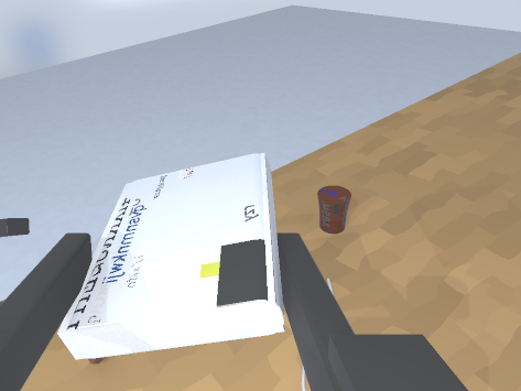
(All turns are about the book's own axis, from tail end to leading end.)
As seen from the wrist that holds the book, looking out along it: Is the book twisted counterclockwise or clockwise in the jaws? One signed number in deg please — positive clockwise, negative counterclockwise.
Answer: -17
